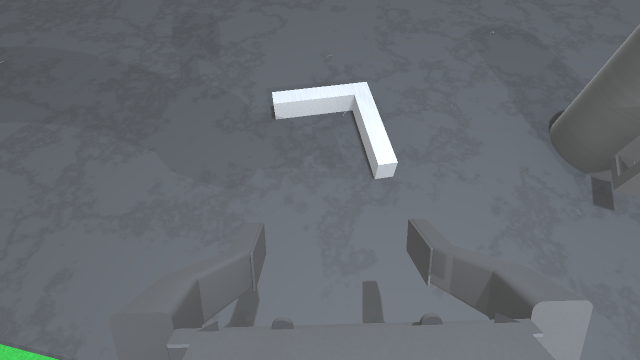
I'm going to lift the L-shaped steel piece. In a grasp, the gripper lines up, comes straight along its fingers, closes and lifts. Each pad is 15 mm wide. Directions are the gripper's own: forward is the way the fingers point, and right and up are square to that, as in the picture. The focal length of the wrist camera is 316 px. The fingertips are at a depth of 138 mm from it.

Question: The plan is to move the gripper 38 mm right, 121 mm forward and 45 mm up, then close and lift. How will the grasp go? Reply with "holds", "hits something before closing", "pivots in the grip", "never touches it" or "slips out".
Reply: never touches it
